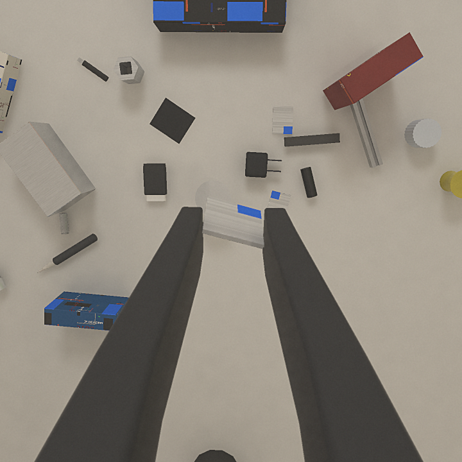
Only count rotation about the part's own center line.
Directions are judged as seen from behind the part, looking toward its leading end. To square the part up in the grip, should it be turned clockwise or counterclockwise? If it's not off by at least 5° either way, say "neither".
Counterclockwise
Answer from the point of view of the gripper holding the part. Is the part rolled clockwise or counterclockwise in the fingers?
Clockwise
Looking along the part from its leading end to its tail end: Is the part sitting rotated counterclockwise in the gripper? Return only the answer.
Yes
